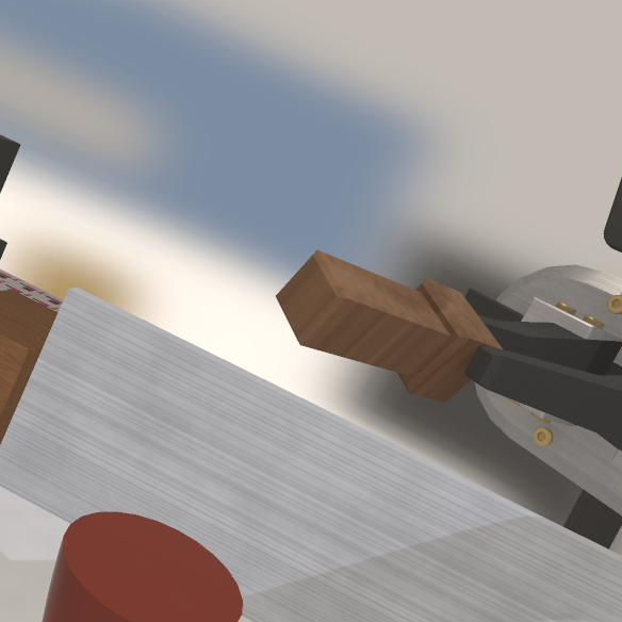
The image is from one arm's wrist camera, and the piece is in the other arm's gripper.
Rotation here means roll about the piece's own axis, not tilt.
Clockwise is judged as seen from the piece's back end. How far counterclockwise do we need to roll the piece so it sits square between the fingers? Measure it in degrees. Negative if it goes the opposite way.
-21

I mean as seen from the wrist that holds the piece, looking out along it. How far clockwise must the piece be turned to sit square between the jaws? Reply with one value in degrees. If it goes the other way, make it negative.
21

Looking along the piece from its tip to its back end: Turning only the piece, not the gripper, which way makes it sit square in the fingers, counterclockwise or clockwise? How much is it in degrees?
counterclockwise, 21°

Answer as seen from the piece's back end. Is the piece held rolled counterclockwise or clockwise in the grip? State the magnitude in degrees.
counterclockwise, 21°
